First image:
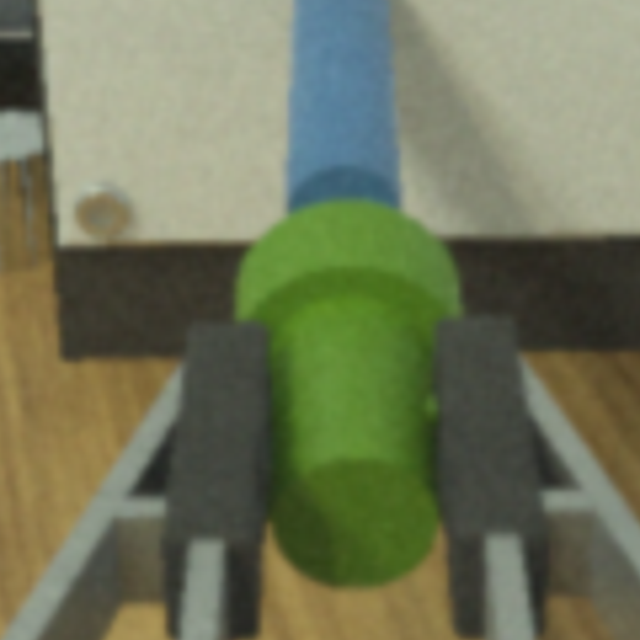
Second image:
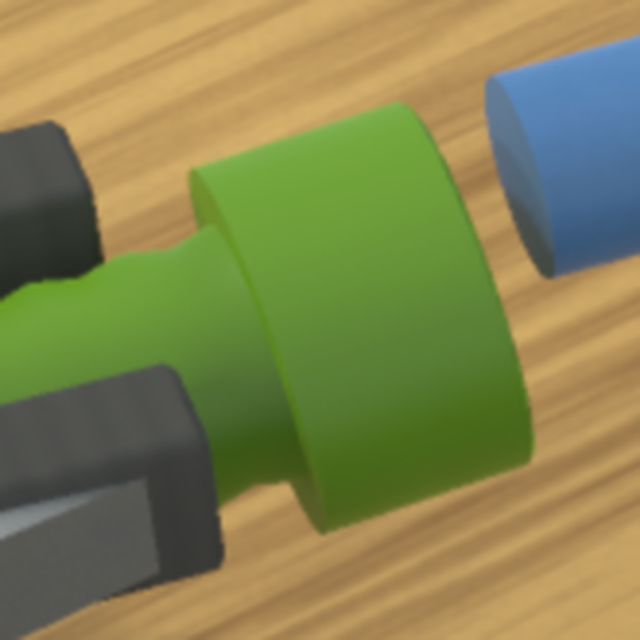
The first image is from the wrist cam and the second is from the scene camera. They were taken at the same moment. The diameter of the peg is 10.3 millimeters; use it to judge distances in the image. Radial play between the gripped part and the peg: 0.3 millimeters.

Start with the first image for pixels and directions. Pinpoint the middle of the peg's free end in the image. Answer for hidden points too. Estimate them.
(344, 219)
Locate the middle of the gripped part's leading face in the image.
(347, 293)
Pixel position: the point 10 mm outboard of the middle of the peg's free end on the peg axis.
(345, 274)
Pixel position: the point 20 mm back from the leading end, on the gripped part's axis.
(352, 432)
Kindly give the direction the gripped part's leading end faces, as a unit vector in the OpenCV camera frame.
[-0.02, -0.48, 0.88]
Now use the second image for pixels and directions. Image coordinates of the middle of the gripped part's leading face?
(467, 282)
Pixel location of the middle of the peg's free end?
(519, 178)
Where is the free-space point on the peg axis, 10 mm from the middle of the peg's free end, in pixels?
(321, 232)
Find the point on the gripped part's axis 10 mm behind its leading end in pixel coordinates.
(273, 347)
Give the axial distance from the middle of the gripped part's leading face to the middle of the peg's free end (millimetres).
3
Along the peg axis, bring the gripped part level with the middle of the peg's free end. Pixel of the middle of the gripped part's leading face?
(531, 265)
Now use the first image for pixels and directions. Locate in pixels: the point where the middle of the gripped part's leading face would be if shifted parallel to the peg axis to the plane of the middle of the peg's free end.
(347, 275)
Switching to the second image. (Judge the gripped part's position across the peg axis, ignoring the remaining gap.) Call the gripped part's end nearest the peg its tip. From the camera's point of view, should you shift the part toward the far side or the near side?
The near side
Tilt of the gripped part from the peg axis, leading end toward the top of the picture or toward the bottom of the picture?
up
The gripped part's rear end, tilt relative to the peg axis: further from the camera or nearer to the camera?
further
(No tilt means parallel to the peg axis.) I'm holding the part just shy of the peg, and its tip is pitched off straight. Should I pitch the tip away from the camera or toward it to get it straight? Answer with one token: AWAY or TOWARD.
AWAY
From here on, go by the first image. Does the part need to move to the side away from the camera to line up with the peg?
No
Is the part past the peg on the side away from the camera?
Yes
